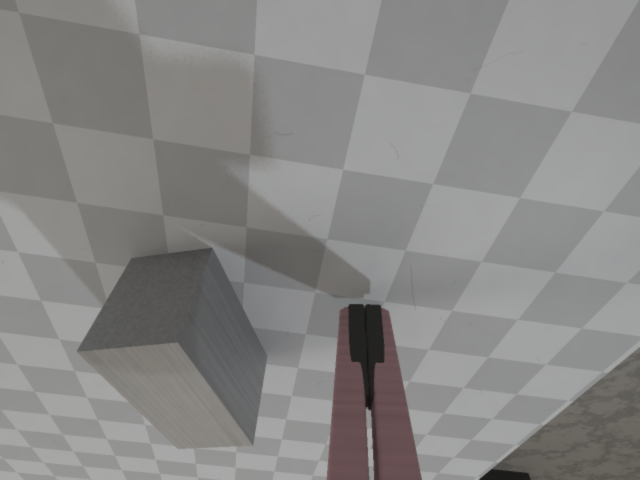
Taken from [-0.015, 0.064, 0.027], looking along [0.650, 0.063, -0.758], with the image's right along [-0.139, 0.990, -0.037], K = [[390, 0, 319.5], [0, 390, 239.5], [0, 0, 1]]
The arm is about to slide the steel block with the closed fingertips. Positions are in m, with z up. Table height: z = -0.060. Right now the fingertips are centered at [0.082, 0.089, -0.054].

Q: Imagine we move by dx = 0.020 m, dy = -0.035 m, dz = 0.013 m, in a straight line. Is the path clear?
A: No

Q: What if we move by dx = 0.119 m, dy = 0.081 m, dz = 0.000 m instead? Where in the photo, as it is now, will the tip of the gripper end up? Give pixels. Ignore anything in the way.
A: [465, 469]

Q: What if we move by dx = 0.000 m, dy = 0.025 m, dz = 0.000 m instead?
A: [439, 322]
